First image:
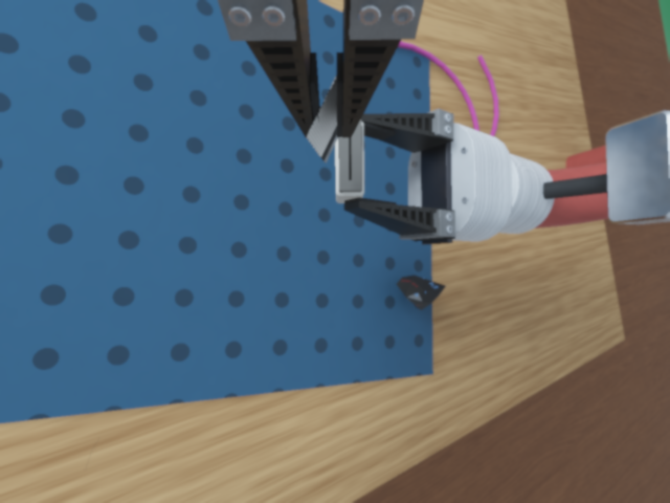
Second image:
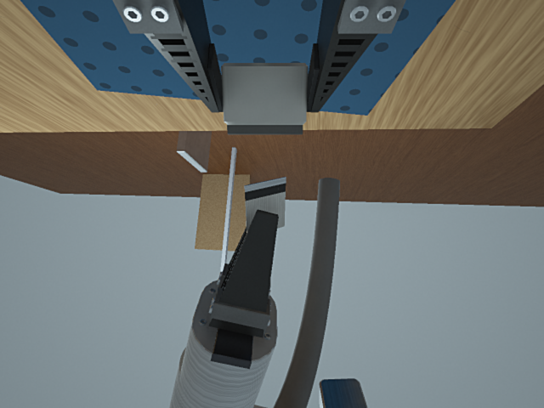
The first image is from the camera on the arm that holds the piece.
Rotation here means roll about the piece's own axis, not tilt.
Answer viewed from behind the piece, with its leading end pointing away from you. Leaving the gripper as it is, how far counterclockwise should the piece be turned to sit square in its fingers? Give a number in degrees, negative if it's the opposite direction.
+27

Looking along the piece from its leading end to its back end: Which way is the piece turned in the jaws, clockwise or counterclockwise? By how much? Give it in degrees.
27 degrees counterclockwise

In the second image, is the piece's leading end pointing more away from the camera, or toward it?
toward

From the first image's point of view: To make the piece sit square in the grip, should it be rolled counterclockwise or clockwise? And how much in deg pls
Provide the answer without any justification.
27 degrees counterclockwise
